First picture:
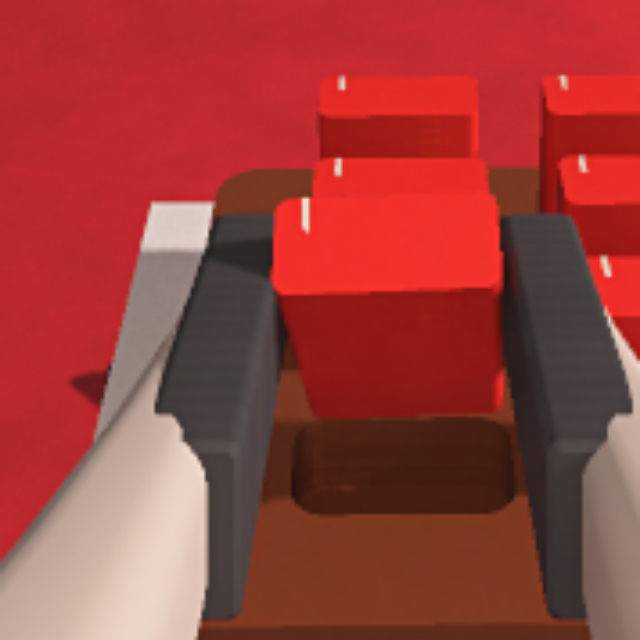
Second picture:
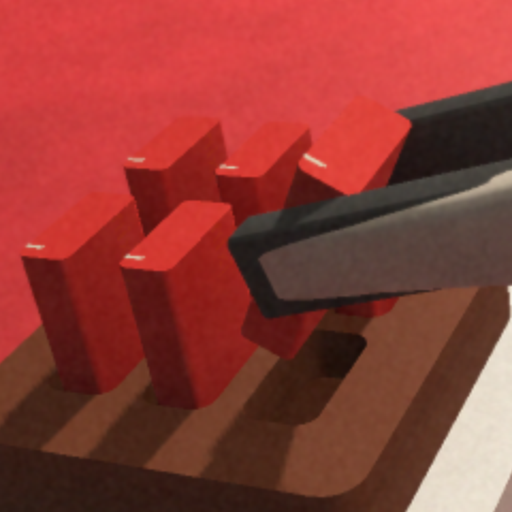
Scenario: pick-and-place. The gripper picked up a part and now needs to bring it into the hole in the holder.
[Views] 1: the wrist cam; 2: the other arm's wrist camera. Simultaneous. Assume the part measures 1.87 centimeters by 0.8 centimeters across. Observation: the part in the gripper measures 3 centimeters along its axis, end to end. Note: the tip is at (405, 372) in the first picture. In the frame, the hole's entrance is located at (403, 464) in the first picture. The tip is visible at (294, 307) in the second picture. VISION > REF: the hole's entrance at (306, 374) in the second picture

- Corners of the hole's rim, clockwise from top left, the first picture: (295, 419), (508, 417), (519, 513), (288, 515)
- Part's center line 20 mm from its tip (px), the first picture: (393, 291)
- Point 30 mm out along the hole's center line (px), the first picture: (402, 212)
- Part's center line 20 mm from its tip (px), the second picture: (333, 204)
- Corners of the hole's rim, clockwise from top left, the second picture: (302, 327), (373, 336), (311, 428), (234, 416)
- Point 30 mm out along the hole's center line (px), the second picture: (270, 188)
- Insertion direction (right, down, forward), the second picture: [0.09, 0.83, 0.54]
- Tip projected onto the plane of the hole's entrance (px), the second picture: (307, 373)
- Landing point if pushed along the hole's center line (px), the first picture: (405, 463)

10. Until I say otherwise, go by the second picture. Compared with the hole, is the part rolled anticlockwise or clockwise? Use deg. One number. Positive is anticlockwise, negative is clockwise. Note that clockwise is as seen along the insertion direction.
-1

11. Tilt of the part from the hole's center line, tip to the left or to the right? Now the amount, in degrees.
Left, 22 deg

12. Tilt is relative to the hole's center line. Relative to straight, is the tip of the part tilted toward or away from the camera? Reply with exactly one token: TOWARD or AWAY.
AWAY

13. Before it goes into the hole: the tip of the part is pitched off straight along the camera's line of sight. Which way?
Away from the lens

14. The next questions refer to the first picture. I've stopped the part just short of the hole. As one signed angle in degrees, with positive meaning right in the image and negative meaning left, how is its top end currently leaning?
-3°

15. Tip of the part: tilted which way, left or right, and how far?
3° to the right
